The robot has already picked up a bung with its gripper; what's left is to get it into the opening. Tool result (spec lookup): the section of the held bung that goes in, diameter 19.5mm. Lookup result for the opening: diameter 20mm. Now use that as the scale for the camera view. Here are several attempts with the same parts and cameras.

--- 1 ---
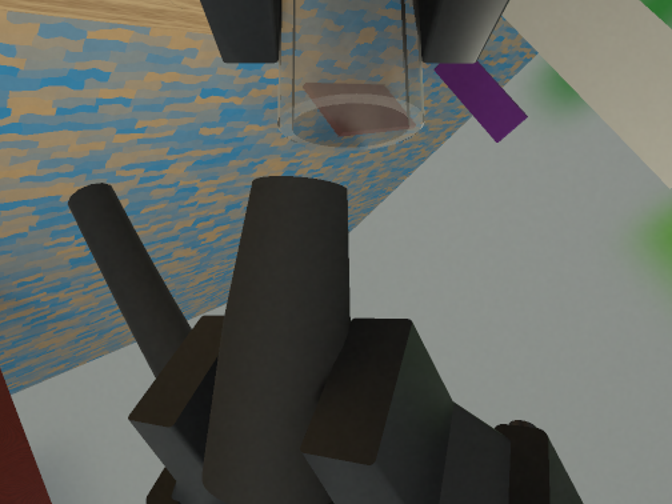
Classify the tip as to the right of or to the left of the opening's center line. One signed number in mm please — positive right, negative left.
-8

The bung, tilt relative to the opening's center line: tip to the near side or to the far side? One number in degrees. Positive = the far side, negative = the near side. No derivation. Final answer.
-3

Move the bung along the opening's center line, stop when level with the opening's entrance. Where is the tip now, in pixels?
[300, 124]

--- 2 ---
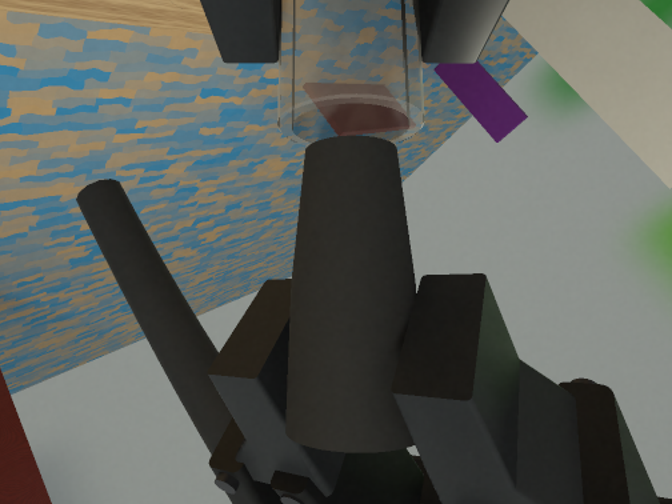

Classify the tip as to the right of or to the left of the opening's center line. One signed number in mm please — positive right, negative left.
0

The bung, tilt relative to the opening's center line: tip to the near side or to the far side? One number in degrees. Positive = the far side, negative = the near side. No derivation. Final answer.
0

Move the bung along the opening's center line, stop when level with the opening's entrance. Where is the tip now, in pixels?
[350, 128]

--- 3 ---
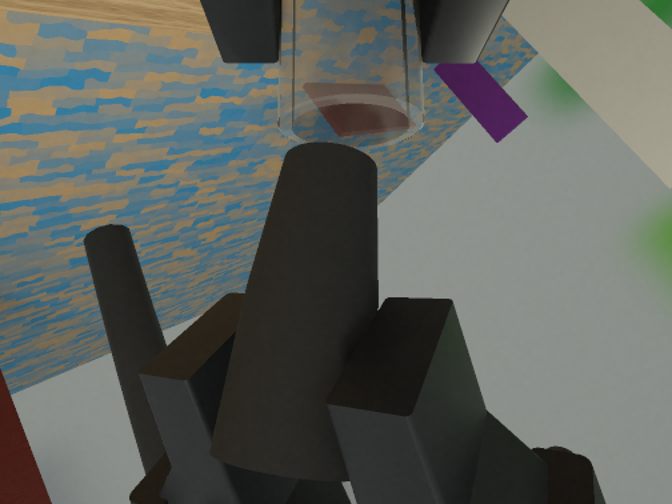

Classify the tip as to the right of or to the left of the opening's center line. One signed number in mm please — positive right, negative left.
-3

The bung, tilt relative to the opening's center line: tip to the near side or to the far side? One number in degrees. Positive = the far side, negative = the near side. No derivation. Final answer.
10

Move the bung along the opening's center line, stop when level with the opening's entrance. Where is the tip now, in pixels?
[330, 126]

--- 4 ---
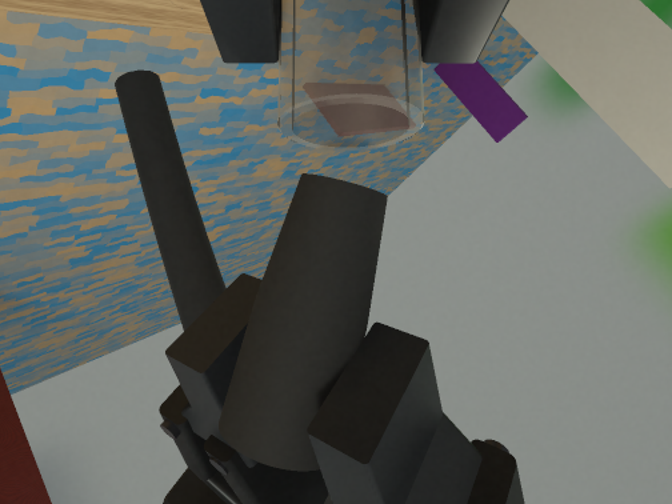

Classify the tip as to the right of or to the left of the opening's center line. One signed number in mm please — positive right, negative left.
-1

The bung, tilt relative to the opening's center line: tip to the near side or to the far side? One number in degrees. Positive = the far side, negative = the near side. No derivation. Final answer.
-8

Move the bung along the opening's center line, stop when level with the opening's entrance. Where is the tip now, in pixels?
[343, 134]

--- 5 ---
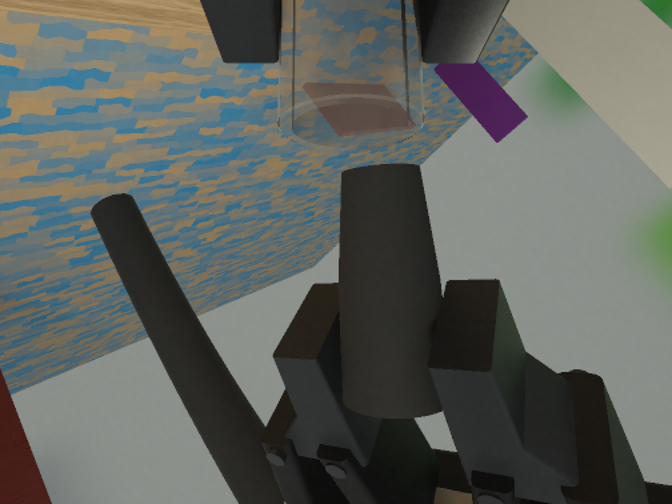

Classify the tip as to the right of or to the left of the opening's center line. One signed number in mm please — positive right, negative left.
5

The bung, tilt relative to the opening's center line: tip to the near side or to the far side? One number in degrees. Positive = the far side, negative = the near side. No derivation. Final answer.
-8

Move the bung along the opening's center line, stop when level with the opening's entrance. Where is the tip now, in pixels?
[379, 152]

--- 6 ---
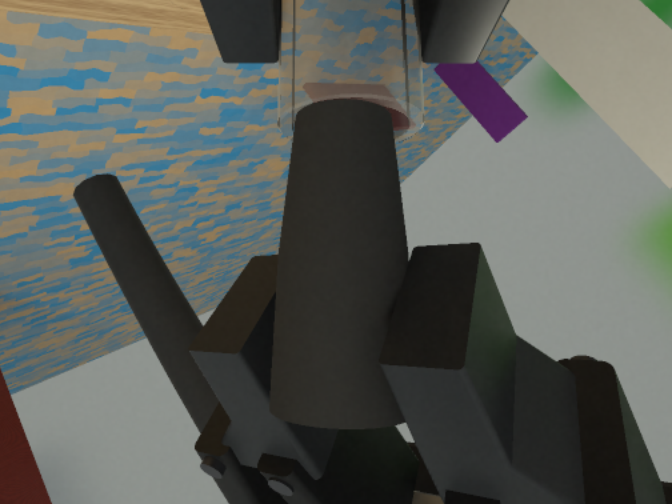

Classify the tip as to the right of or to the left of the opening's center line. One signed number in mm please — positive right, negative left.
-1

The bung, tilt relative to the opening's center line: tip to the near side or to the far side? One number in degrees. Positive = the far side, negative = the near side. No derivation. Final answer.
0

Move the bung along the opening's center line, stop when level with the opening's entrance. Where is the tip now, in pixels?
[343, 117]

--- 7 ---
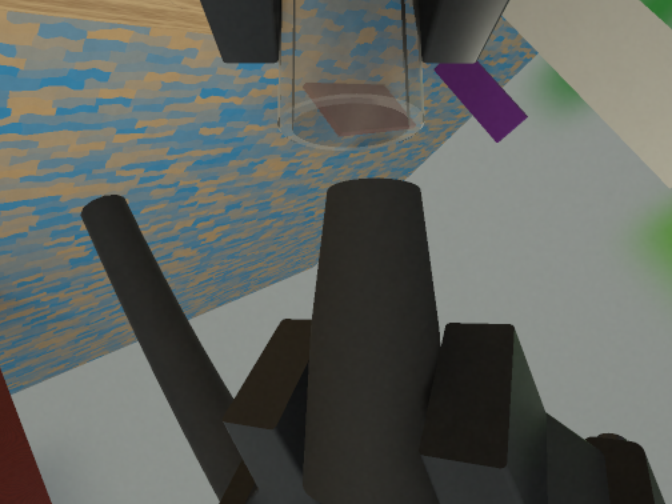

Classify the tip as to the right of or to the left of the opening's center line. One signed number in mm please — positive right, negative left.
4

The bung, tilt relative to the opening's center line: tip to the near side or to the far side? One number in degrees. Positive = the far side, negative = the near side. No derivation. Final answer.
2

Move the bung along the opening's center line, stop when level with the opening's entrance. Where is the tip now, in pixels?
[371, 128]

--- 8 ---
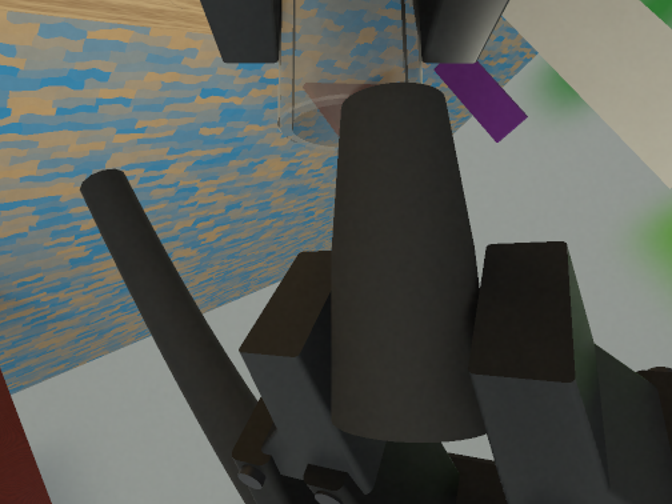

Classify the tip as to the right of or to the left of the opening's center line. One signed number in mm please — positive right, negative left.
7

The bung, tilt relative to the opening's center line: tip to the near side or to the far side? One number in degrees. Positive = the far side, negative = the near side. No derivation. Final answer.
0

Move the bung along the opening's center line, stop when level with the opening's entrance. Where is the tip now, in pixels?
[392, 104]
